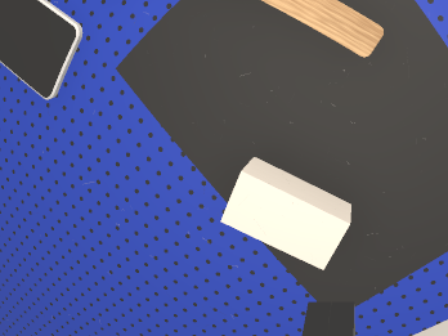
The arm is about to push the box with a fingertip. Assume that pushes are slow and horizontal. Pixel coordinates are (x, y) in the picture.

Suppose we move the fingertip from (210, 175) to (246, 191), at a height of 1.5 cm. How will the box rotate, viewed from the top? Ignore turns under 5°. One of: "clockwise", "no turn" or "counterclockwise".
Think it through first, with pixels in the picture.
In the picture, it goes mostly right.
The center of mass is at (287, 212).
The push's line passes through the center of mass.
Pushing right, through the center of mass, slides it with almost no turn.
Answer: no turn
